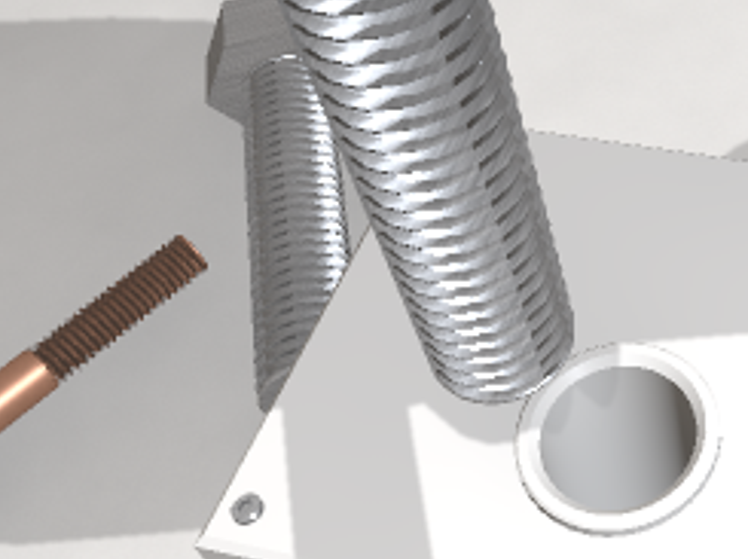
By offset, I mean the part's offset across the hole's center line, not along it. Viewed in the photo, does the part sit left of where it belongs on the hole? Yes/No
Yes

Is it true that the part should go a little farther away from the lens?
No

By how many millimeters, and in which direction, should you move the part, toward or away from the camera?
11.8 mm toward the camera

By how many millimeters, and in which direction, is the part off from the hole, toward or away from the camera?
11.8 mm away from the camera
